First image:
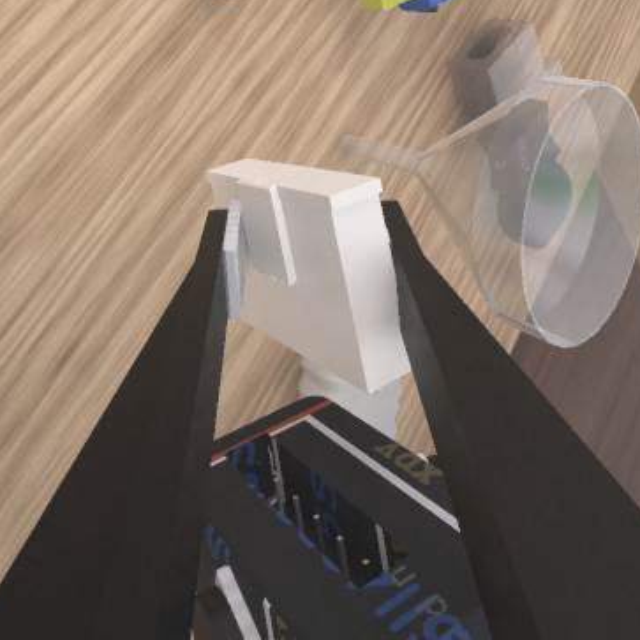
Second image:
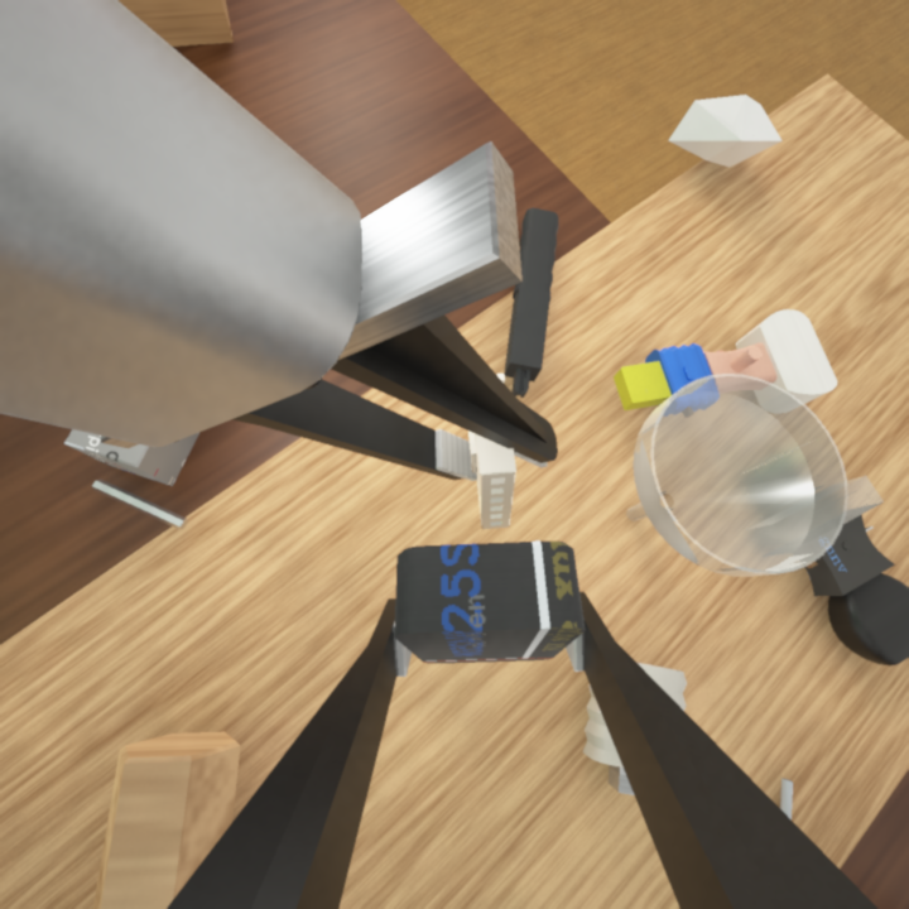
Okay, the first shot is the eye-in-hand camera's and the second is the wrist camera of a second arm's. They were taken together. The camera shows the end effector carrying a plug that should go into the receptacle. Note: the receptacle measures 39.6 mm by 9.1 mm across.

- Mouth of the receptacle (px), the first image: (304, 496)
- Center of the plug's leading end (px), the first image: (315, 341)
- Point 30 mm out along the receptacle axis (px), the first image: (272, 302)
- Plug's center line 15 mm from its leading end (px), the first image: (296, 251)
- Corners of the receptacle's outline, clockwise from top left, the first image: (222, 453), (265, 432), (412, 553), (359, 589)
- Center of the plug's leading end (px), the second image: (496, 504)
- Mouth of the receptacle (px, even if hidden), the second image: (472, 582)
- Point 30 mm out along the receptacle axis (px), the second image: (468, 473)
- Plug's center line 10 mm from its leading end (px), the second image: (492, 471)
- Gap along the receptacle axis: 20.9 mm
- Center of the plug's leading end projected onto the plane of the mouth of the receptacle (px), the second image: (502, 582)
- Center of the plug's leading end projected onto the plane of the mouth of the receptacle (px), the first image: (336, 471)
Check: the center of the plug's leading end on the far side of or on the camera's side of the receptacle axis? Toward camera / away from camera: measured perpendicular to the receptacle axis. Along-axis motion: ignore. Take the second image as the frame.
Far side
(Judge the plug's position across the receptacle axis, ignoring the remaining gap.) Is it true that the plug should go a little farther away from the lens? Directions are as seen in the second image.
No
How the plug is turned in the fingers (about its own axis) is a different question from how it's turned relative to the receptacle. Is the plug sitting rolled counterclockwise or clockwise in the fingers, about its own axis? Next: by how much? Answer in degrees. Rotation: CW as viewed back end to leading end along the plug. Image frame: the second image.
32 degrees counterclockwise
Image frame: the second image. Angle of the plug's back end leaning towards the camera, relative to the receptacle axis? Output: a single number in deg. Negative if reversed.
0
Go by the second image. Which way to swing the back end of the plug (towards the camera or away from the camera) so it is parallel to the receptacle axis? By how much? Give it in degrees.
0 degrees
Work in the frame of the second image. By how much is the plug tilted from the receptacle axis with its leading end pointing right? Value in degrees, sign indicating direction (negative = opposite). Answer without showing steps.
+3
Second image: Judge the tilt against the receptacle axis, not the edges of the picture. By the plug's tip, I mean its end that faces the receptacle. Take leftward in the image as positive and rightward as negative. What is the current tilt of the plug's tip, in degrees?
-3°
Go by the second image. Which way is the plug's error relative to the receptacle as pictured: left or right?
Right
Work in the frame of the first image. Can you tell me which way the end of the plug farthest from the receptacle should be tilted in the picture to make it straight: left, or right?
Right
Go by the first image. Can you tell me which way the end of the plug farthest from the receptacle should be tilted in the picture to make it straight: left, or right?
Right
